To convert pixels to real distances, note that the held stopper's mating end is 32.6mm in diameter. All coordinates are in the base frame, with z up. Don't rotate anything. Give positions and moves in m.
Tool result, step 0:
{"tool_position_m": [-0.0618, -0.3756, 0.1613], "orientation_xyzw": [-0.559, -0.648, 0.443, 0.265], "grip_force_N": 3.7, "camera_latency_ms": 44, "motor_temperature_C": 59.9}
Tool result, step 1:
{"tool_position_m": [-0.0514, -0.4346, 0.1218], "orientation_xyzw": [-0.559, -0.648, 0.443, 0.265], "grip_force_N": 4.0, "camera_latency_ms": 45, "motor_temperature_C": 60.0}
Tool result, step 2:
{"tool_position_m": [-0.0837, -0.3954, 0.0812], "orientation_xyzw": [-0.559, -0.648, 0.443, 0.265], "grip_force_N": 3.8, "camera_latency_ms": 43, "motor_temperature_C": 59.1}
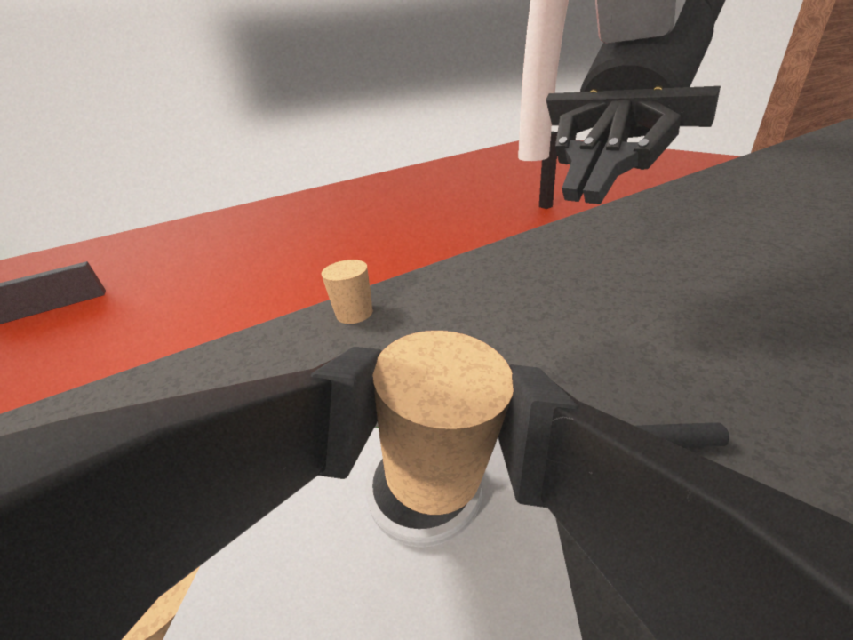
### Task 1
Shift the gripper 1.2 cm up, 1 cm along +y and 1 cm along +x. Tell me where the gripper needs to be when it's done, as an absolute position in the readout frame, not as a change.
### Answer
[-0.0737, -0.3854, 0.0932]
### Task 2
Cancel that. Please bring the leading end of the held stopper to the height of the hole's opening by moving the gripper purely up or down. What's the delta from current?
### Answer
[0.0000, 0.0000, -0.0104]
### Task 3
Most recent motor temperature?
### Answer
59.1 C
